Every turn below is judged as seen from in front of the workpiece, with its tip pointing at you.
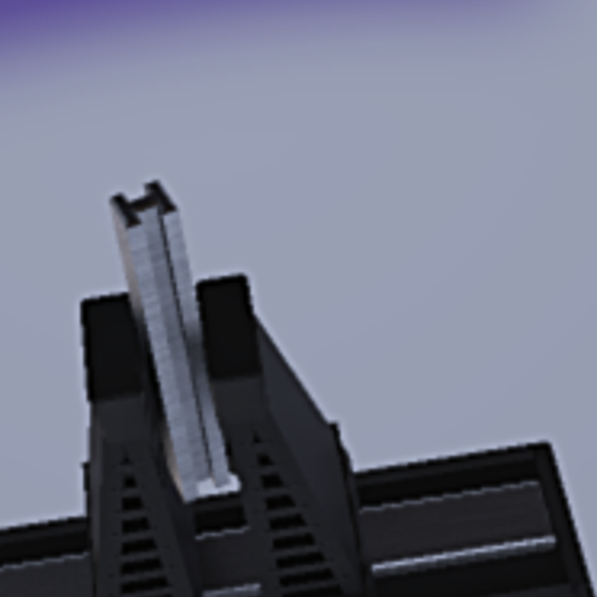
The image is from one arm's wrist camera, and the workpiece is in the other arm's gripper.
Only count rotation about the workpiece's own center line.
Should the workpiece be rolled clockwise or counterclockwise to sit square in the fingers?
clockwise
